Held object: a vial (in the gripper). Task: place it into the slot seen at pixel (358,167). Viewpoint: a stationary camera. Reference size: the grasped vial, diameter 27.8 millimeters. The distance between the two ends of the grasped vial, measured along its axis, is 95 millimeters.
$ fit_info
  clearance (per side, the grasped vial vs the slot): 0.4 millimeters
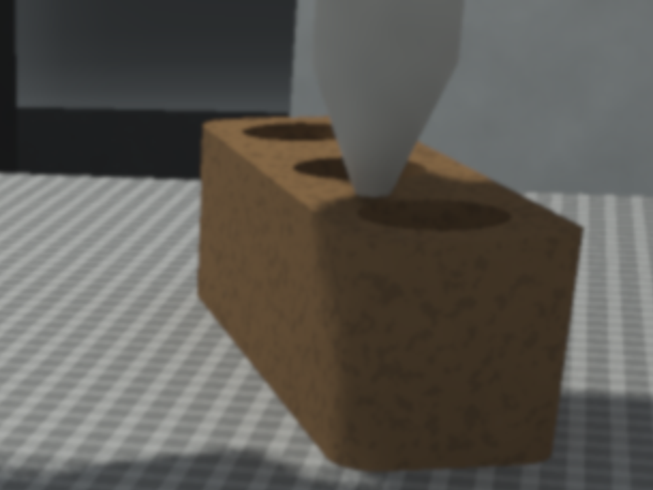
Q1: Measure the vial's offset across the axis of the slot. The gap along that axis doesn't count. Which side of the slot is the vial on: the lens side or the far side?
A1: the lens side
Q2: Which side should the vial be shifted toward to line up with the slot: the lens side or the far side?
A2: the far side
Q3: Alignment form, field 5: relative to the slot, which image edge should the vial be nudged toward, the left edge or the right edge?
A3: Left edge
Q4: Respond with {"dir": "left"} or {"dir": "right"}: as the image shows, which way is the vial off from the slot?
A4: {"dir": "right"}
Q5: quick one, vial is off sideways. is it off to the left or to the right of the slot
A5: to the right
